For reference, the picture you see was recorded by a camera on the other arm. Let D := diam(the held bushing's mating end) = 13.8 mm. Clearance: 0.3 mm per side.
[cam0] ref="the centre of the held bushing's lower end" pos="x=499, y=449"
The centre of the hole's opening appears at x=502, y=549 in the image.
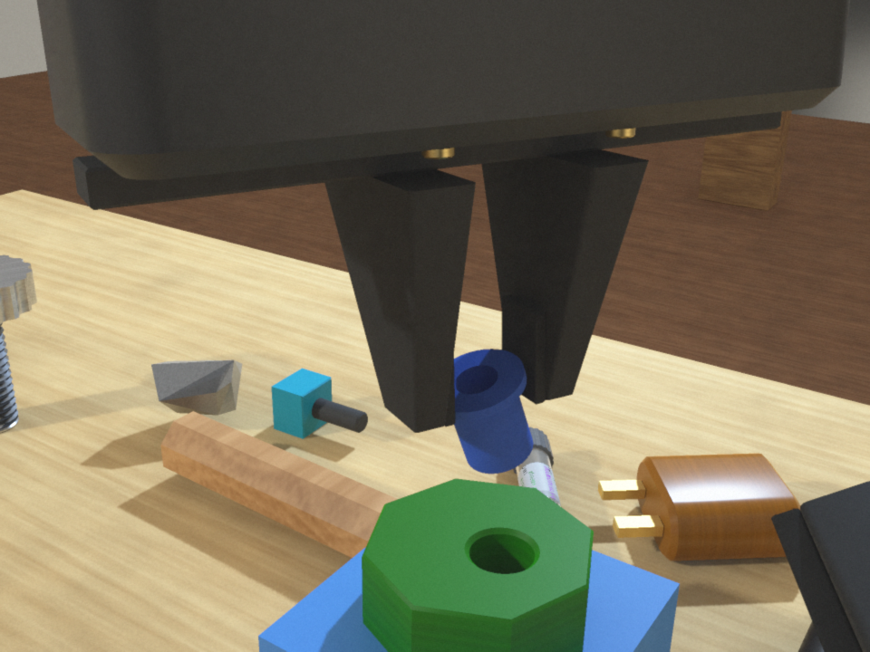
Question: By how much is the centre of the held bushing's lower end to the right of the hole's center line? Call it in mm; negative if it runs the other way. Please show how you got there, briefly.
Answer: Lower end at x=499, y=449, hole at x=502, y=549
Gap along the axis ≈ 30.8 mm
Pushed straight in, it lands at x=493, y=573
Its miss has a component of 7.6 px left
Scale that way ≈ 4.63 px/mm
Offset = 7.6 / 4.63 = 1.6 mm
Answer: -1.6
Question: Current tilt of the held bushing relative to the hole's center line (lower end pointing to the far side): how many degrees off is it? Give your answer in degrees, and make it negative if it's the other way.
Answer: 12
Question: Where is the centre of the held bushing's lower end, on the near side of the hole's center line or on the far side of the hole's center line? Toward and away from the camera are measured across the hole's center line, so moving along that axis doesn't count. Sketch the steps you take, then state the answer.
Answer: Lower end at x=499, y=449, hole at x=502, y=549
Gap along the axis ≈ 30.8 mm
Pushed straight in, it lands at x=493, y=573
Its miss has a component of 24.4 px to the near side
Scale that way ≈ 2.89 px/mm
Offset = 24.4 / 2.89 = 8.4 mm
Answer: Near side
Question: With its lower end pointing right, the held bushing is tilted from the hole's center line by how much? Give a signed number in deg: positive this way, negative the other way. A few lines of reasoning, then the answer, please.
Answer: Lower end at x=499, y=449
10 mm back along its center line: x=486, y=411
If it were straight, that would be at x=501, y=405
The difference has a component of 14.0 px left
At about 5.13 px/mm, that's 14.0 / 5.13 = 2.7 mm
Its back end leans asin(2.7 / 10) = 16° that way, so its lower end points right
Answer: 16
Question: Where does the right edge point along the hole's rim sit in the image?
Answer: x=535, y=552
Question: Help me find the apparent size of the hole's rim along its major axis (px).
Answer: 66 px
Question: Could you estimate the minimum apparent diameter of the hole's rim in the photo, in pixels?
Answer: 40 px
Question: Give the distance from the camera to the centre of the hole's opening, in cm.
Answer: 22.2 cm
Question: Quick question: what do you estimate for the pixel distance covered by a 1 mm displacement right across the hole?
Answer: 4.6
